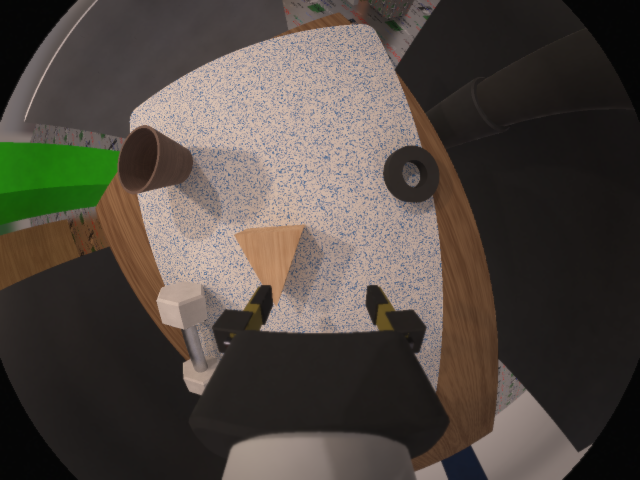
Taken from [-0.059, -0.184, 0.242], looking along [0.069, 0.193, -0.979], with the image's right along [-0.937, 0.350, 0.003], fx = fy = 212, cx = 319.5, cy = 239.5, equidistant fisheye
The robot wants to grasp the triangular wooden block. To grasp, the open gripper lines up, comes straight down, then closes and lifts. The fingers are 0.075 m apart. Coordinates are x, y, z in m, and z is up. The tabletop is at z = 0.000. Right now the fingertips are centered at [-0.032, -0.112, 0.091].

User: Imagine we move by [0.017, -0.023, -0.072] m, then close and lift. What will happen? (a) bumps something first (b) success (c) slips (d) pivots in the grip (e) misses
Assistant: a
